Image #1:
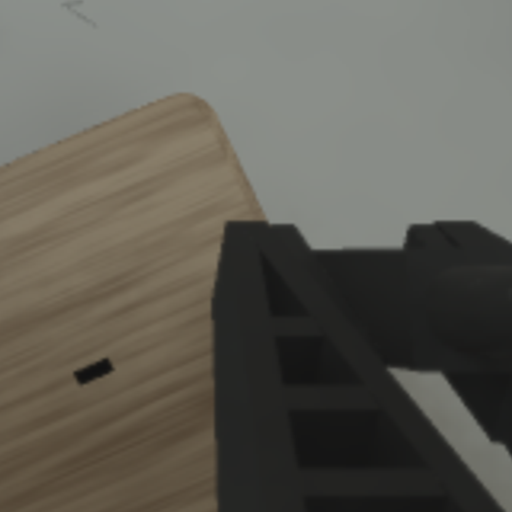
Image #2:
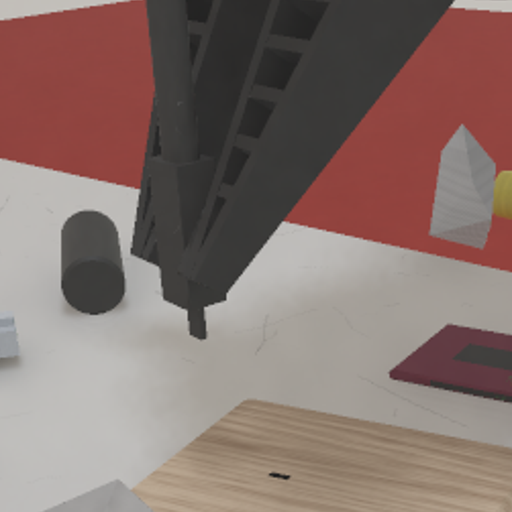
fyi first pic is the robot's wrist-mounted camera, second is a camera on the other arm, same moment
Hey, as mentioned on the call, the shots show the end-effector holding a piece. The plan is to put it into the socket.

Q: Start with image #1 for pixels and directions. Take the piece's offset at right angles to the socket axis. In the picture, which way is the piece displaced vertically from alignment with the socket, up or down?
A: Up
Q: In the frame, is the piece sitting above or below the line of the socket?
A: Above
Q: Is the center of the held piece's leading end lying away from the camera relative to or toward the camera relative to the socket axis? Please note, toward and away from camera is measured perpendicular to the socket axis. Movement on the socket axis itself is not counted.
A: away
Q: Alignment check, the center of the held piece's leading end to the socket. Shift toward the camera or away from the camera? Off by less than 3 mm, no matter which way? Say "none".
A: toward
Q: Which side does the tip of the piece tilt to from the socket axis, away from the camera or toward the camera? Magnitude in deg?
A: 0°
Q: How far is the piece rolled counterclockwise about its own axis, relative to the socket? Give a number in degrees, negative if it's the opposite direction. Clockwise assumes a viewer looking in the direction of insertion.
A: -23
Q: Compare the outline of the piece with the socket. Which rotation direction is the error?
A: Clockwise
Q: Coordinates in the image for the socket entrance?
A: [93, 371]
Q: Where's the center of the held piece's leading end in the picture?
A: [281, 296]
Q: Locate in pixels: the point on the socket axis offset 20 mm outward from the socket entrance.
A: [153, 390]
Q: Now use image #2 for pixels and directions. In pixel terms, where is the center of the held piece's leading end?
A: [198, 336]
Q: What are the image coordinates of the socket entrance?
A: [279, 475]
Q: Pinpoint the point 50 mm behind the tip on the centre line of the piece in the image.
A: [168, 25]
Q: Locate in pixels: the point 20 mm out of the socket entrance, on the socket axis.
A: [272, 372]
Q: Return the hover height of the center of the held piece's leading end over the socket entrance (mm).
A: 26.3 mm
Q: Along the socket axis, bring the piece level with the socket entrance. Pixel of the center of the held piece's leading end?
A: [211, 473]
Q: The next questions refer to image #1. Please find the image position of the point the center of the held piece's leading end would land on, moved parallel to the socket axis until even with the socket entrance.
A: [180, 289]
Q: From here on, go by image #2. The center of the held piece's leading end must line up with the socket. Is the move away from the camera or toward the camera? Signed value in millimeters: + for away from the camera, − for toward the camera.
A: -2.9
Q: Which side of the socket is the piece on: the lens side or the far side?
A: the far side
